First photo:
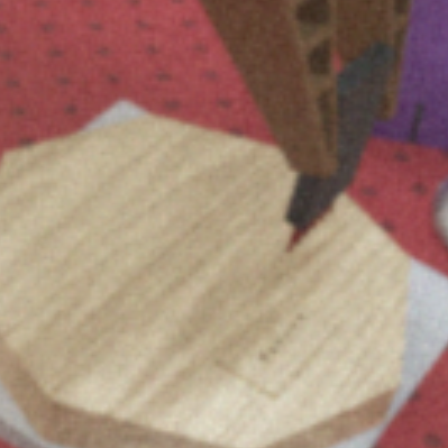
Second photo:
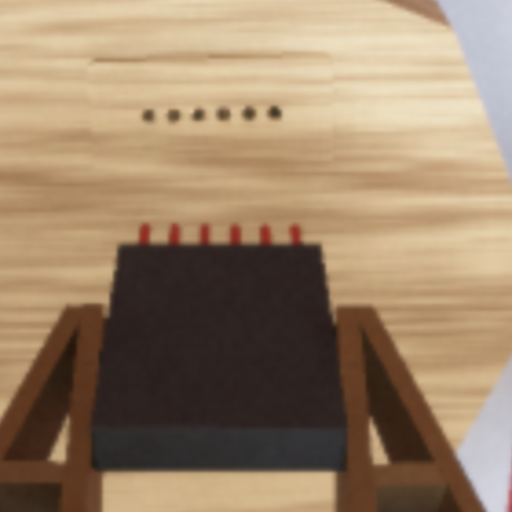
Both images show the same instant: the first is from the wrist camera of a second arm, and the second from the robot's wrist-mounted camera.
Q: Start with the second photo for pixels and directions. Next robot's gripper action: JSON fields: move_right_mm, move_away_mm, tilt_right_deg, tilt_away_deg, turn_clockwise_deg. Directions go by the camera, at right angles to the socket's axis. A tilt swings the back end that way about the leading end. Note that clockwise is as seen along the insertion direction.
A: {"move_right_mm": -0.9, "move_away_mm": -1.1, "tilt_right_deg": 0, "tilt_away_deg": 0, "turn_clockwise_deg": -2}
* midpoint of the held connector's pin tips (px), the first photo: [309, 231]
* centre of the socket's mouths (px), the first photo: [282, 336]
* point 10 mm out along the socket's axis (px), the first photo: [297, 294]
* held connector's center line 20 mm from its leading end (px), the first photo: [341, 131]
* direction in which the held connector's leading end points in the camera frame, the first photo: [-0.16, 0.75, 0.65]
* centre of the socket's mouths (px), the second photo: [211, 114]
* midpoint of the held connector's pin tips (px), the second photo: [220, 229]
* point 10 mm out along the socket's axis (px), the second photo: [210, 152]
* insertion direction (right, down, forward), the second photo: [0.03, -0.46, 0.89]
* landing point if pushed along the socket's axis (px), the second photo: [220, 125]
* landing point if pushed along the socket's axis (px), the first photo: [274, 336]
